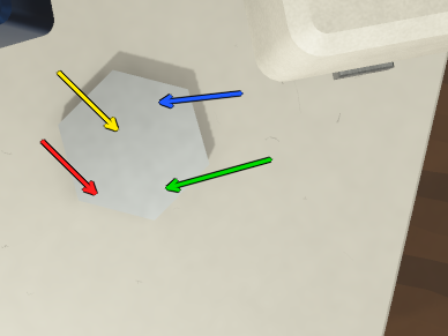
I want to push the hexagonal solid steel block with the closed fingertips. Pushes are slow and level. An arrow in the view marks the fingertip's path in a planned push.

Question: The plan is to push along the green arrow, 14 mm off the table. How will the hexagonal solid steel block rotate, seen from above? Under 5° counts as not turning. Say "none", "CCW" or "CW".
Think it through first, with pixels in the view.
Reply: The push goes from (269, 159) to (168, 187).
In the view, it goes mostly left.
The center of mass is at (132, 145).
The push's line passes below the center of mass.
Pushing left, below the center of mass, turns it clockwise.
Answer: CW
